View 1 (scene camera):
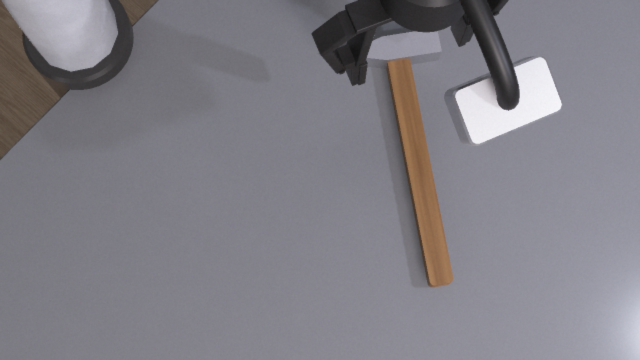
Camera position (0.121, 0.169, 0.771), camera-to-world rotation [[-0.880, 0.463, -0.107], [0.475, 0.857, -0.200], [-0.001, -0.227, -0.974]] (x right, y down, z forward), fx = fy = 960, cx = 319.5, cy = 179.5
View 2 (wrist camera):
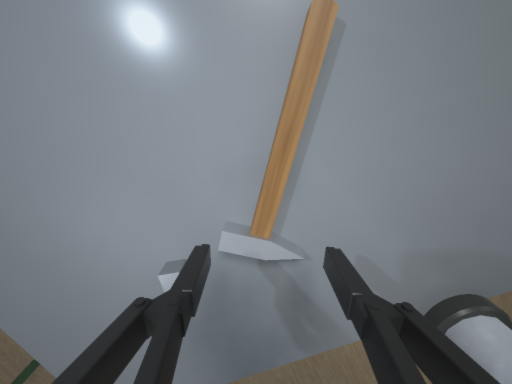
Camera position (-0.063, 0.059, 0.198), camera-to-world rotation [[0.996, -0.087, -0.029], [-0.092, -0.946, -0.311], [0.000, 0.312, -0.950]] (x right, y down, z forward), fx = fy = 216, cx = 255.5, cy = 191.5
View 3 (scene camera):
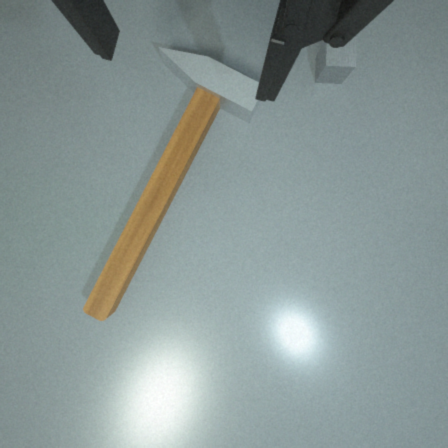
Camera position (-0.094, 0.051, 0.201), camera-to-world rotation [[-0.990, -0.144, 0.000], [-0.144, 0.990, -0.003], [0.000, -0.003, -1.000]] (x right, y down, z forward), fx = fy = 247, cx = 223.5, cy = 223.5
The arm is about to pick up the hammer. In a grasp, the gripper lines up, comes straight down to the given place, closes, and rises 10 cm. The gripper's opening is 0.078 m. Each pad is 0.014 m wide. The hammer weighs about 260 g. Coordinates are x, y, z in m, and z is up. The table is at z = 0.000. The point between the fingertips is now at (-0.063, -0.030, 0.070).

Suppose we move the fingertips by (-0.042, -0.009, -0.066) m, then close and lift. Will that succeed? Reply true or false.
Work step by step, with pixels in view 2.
Open fingertips: (183, 226) and (261, 228)
Their height above the table: 0.005 m
Way in: a finger hits the hammer at (262, 239).
Answer: false
